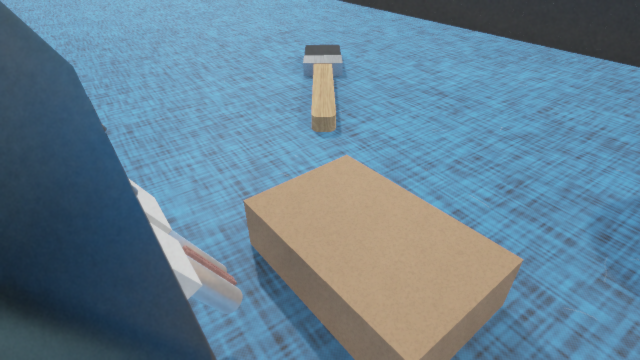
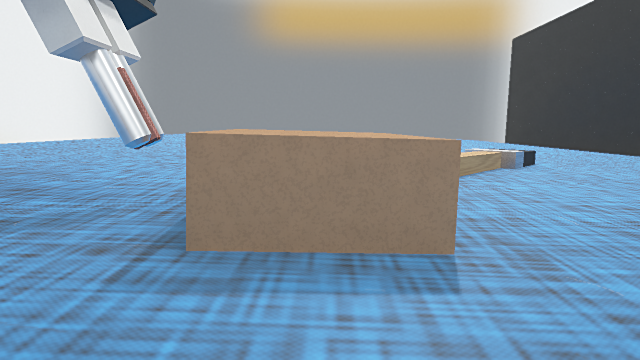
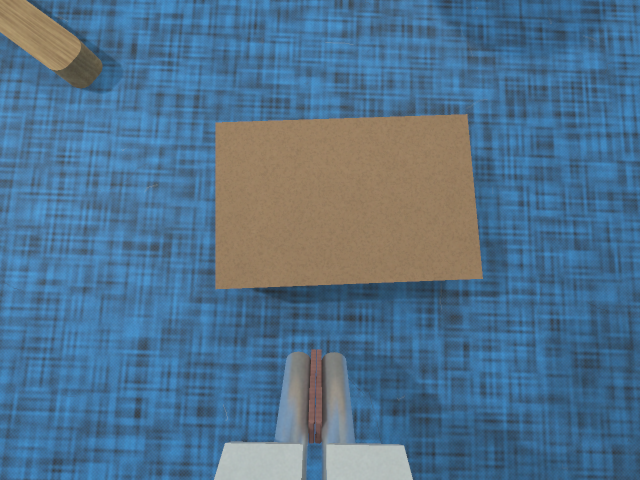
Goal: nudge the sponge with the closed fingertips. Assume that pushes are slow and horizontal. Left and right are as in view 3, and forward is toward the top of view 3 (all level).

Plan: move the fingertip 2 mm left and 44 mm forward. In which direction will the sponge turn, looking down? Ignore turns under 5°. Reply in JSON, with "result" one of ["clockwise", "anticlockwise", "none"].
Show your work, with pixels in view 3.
The push goes from (316, 358) to (310, 237).
In view 3, it goes mostly up.
The center of mass is at (342, 206). Projected to the push's height, it's at (344, 202).
The push's line passes left of the center of mass.
Pushing up, left of the center of mass, turns it clockwise.
Answer: {"result": "clockwise"}
